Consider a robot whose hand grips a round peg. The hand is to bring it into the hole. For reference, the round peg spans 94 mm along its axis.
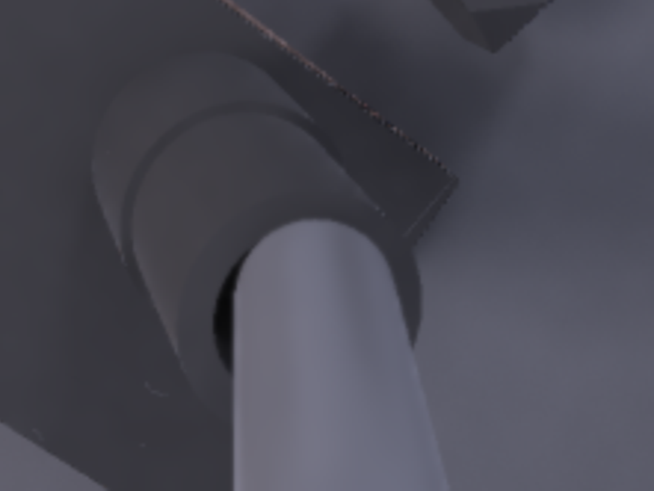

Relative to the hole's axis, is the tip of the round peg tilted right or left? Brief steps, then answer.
Tip at (315, 297)
30 mm back along its center line: (328, 401)
If it were straight, that would be at (385, 398)
The difference has a component of 54.9 px left
At about 7.96 px/mm, that's 54.9 / 7.96 = 6.9 mm
Its tail end leans asin(6.9 / 30) = 13° that way, so its tip points right
=> Right
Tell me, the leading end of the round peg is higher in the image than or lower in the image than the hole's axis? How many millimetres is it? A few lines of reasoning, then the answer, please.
Tip at (315, 297), hole at (301, 315)
Gap along the axis ≈ 5.3 mm
Pushed straight in, it lands at (304, 282)
Its miss has a component of 32.1 px up in the image
Scale that way ≈ 6.74 px/mm
Offset = 32.1 / 6.74 = 4.8 mm
=> Higher, 4.8 mm
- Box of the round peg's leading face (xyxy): [235, 219, 394, 375]
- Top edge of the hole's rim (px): (302, 226)
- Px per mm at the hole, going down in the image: 6.7
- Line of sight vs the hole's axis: 29°
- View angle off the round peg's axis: 23°
